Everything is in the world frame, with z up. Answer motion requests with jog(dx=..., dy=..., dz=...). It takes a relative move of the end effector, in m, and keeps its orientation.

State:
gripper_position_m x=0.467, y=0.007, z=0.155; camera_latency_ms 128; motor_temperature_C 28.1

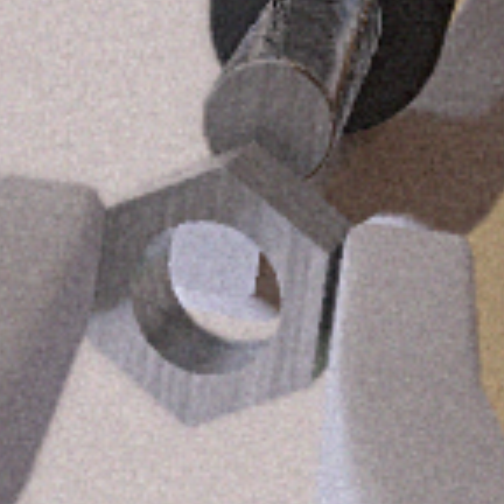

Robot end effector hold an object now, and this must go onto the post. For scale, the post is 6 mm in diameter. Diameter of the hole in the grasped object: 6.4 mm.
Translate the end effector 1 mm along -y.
jog(dx=0.000, dy=-0.001, dz=0.000)
